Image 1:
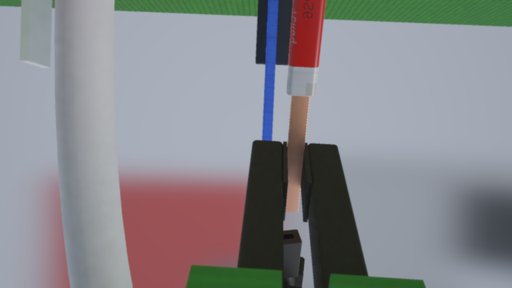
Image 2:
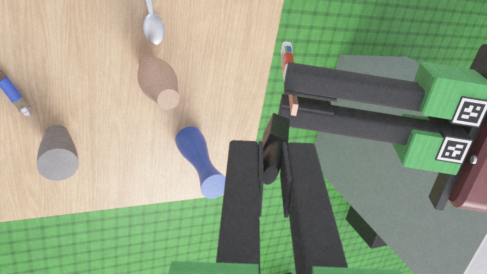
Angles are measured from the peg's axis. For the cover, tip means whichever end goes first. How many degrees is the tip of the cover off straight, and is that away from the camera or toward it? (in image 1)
4°, toward the camera
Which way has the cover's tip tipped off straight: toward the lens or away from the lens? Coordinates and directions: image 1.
Toward the lens, by 4°.
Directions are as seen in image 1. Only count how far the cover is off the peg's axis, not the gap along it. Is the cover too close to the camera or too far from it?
Too far
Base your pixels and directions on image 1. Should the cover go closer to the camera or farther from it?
Closer
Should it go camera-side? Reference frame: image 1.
Yes.
